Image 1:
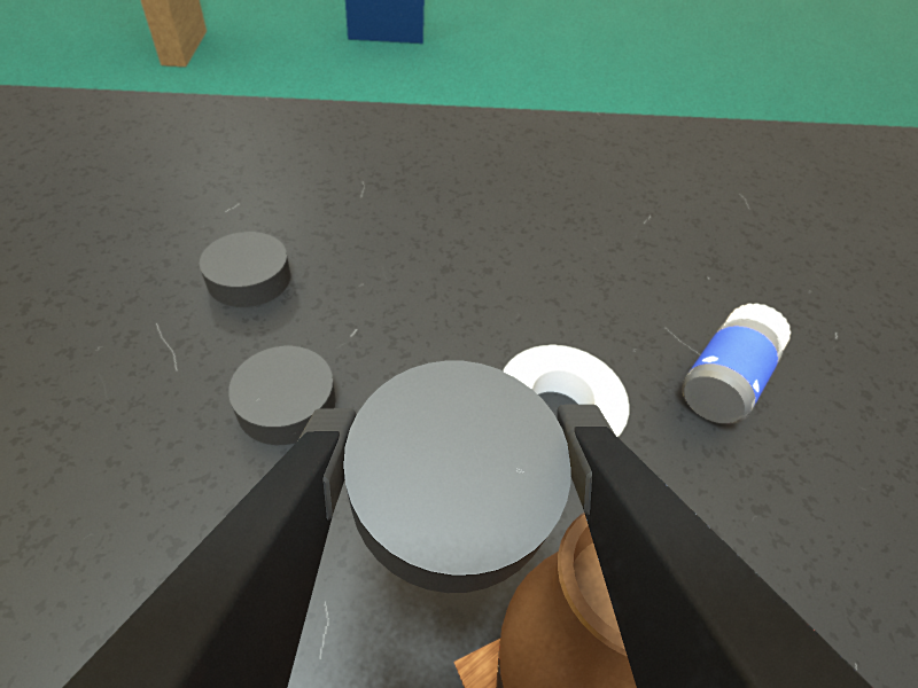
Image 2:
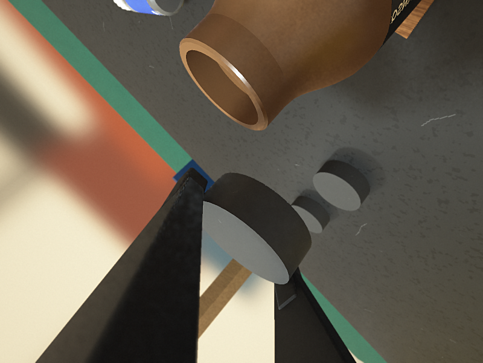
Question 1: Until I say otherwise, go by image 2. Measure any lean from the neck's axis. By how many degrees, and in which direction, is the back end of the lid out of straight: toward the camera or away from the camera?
17.1°, toward the camera

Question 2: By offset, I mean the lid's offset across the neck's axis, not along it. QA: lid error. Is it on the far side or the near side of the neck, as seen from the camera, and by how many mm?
Far side, 16 mm

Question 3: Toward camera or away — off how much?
16 mm away from the camera.

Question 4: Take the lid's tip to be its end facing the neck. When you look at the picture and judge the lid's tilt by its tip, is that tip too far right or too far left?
The tip is too far right.

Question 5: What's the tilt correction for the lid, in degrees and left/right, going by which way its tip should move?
2.1° left

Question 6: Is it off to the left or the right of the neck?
right

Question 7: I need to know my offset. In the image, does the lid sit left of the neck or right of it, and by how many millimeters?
Right of it, 39 mm
